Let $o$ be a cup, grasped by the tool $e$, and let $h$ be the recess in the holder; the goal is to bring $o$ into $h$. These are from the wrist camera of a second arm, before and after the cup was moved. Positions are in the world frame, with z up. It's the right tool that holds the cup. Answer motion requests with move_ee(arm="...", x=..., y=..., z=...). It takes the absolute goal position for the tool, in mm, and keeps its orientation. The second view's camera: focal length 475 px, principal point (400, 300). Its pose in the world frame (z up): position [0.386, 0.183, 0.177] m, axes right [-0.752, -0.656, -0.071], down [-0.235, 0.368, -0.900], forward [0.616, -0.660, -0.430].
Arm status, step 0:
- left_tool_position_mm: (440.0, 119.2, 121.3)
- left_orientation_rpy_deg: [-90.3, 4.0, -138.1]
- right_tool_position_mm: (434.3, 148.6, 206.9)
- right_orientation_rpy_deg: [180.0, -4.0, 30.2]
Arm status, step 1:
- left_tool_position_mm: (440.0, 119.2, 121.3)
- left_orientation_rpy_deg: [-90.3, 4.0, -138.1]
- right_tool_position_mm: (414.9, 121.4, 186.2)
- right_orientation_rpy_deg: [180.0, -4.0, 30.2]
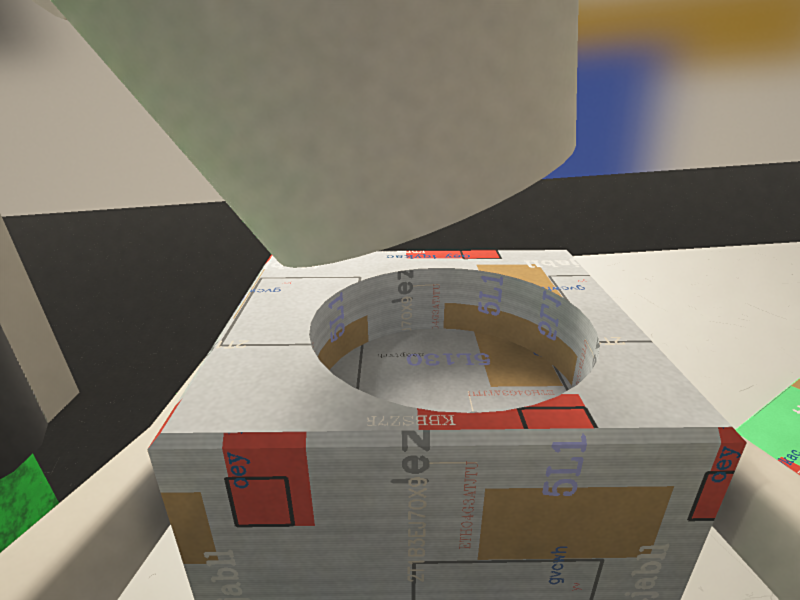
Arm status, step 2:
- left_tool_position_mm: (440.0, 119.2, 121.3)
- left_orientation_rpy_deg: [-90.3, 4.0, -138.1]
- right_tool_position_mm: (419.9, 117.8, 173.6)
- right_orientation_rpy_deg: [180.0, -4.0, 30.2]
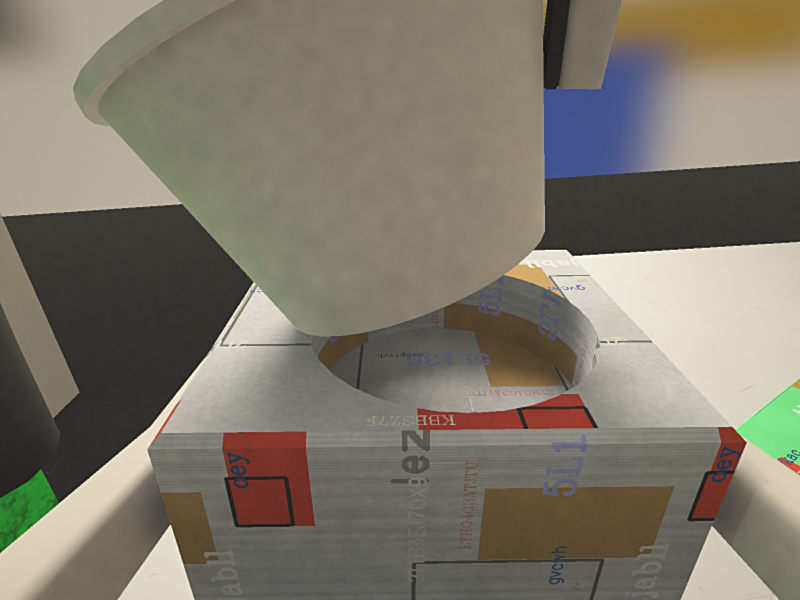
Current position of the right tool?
(419.9, 117.8, 173.6)
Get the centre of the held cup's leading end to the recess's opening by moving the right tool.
move_ee(arm="right", x=414.1, y=115.5, z=163.4)
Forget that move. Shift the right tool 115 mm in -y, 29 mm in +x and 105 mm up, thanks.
move_ee(arm="right", x=448.9, y=2.8, z=278.6)
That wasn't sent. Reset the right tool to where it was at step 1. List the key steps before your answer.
Now at (419.9, 117.8, 173.6)
Move by (-5.0, 3.6, 12.6)
x: 419.9 - 5.0 = 414.9
y: 117.8 + 3.6 = 121.4
z: 173.6 + 12.6 = 186.2
So: move_ee(arm="right", x=414.9, y=121.4, z=186.2)
